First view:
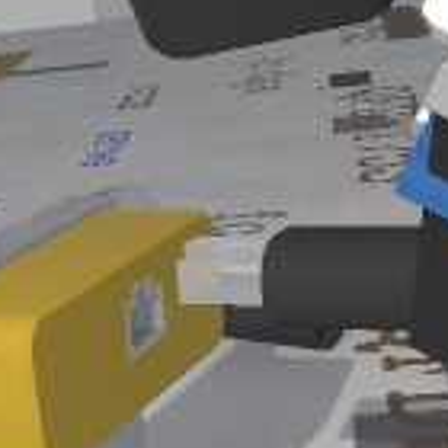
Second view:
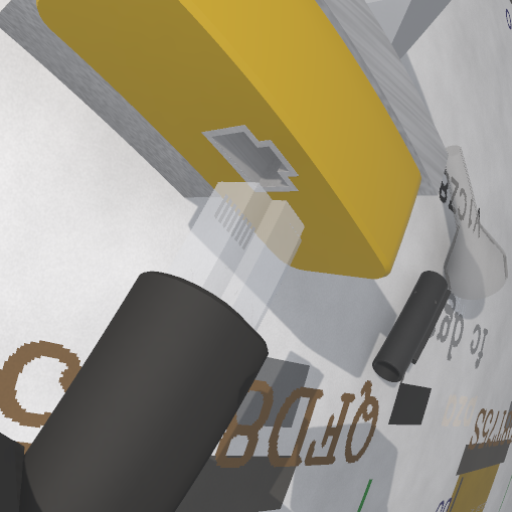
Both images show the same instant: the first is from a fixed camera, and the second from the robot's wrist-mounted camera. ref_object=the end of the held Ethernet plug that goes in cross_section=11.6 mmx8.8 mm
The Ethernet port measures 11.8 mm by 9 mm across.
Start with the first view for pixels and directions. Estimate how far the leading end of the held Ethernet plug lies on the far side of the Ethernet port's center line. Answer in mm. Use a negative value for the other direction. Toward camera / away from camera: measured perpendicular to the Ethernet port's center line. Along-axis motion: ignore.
-3
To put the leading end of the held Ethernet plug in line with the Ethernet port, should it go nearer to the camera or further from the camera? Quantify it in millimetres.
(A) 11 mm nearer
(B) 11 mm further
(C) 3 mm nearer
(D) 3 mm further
D
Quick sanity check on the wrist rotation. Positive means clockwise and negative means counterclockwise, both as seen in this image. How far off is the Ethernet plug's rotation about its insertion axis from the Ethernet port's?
3.9°
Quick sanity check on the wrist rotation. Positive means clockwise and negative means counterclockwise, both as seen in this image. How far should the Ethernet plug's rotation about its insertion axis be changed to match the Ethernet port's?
-3.9°
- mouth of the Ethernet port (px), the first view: (145, 320)
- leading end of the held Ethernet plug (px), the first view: (192, 274)
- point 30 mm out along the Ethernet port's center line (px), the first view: (321, 326)
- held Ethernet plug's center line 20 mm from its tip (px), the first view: (312, 276)
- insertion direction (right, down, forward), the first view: [-0.87, -0.03, 0.50]
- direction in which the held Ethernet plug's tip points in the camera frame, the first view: [-0.87, -0.03, 0.50]
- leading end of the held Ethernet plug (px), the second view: (262, 210)
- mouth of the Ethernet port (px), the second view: (250, 161)
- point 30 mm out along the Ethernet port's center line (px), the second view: (149, 340)
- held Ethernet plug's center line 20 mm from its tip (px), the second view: (186, 348)
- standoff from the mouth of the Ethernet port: 10 mm
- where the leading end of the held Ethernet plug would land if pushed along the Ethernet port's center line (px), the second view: (290, 152)
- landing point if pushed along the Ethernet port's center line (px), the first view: (137, 273)
